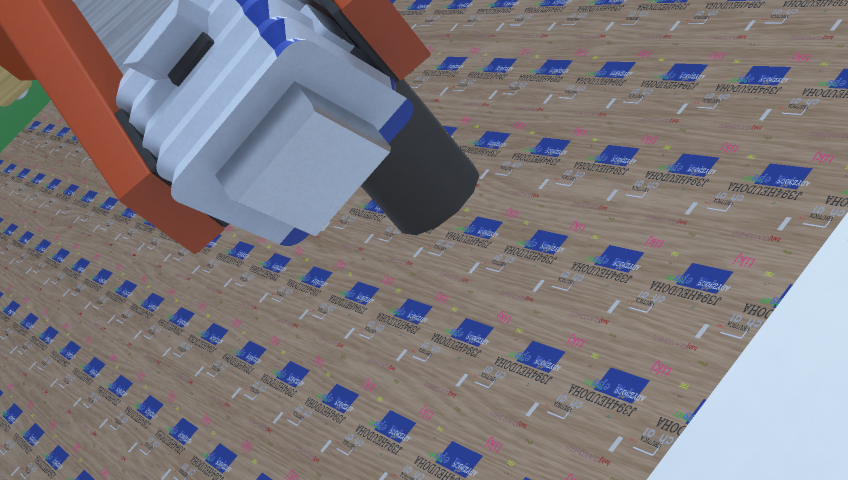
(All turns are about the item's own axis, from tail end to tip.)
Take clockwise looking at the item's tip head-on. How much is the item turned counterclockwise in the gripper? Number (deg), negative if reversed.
13
